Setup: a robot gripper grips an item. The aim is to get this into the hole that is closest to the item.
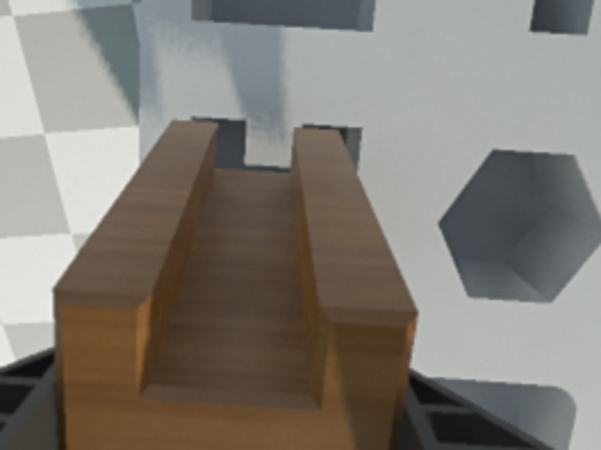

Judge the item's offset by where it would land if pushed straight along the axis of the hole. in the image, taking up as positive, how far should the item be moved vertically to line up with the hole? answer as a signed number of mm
-2.1 mm
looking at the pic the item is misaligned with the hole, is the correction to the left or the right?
to the right
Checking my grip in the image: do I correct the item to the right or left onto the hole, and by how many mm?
Right, 4.1 mm
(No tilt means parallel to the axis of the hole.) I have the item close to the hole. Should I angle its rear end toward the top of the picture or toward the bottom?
Top
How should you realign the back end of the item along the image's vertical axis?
Tilt it up
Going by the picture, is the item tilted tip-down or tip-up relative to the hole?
tip-up
